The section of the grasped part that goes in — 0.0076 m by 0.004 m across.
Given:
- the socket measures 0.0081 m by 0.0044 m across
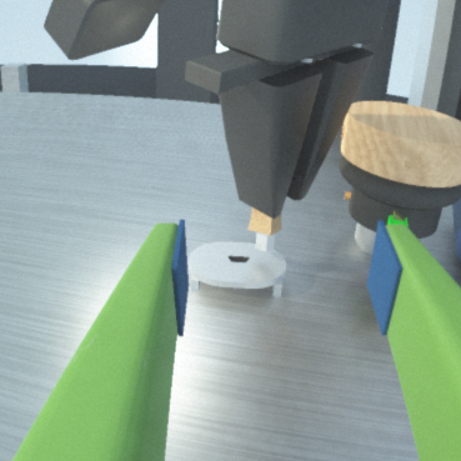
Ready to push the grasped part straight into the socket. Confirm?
Not yet. Swing the grasped part's upper end 10.0° nearer to the camera, pivoting on its tip. Turn it 30.7° anticlockwise, as seen from its upper end. Shift the grasped part 9.2 mm to the left and 2.4 mm nearer to the camera. Then guide it straight in.
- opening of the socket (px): (238, 259)
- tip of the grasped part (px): (263, 249)
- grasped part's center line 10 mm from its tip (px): (265, 225)
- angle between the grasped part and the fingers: 19.3°
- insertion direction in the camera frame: [-0.06, 0.83, 0.55]
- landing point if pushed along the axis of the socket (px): (262, 258)
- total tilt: 10.0°
